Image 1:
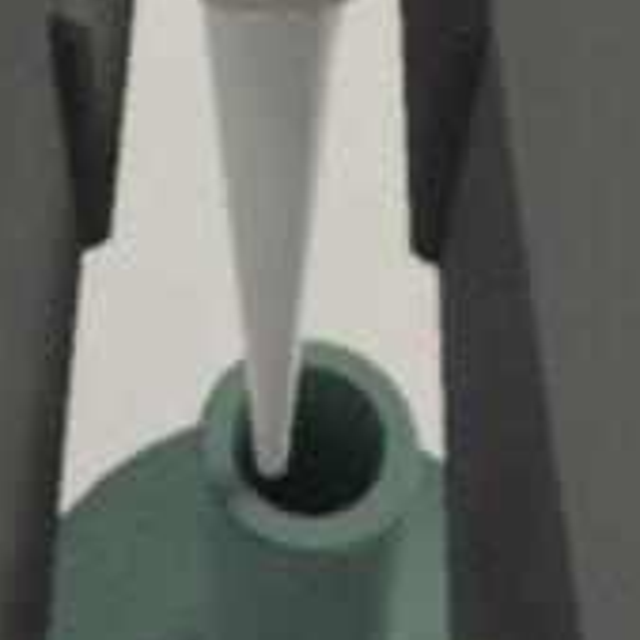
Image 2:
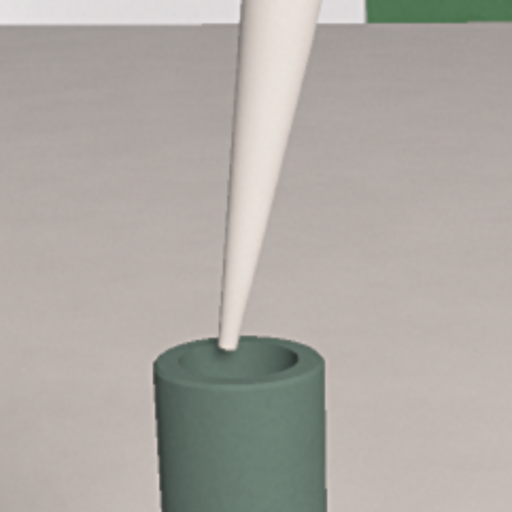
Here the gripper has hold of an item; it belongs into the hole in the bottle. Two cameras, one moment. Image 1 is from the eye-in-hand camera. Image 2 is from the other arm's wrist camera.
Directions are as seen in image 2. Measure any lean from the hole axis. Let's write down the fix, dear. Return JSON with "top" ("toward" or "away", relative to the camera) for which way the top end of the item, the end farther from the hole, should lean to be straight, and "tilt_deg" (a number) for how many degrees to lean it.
{"top": "away", "tilt_deg": 3.1}
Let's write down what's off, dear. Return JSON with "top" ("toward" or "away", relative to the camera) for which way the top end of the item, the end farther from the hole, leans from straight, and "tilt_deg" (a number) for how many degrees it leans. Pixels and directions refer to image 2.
{"top": "toward", "tilt_deg": 3.1}
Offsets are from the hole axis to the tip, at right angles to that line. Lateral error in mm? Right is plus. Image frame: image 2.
-1.0 mm
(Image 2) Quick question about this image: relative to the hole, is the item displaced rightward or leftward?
It's displaced leftward.
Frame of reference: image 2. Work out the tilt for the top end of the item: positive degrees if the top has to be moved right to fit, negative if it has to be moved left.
-10.6°
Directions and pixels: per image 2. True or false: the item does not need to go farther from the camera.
True
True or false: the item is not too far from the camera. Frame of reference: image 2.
False
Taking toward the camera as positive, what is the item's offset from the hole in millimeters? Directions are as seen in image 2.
-3.2 mm
